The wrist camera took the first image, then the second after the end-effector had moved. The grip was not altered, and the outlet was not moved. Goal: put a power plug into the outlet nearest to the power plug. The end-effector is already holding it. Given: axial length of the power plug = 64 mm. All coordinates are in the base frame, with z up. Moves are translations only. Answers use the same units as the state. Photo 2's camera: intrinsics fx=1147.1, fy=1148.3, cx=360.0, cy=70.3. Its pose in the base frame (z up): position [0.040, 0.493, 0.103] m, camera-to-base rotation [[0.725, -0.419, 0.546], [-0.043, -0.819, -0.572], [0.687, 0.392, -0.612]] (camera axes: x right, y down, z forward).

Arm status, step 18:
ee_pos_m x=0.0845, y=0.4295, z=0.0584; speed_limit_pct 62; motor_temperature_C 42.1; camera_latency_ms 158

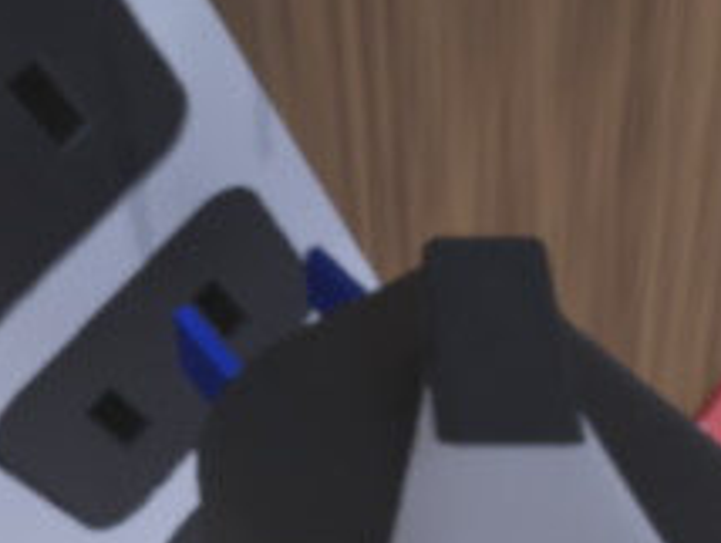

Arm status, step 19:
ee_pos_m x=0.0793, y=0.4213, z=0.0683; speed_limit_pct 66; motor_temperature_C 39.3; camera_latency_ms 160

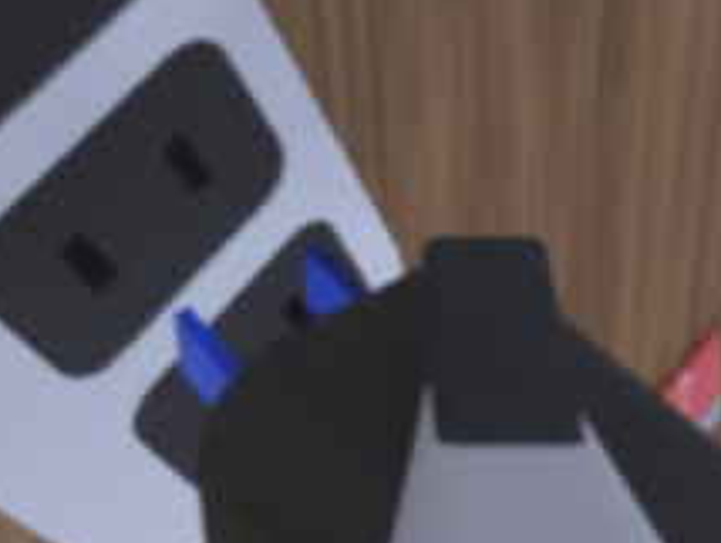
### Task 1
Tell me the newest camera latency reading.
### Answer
160 ms
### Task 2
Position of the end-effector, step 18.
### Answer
x=0.0845, y=0.4295, z=0.0584
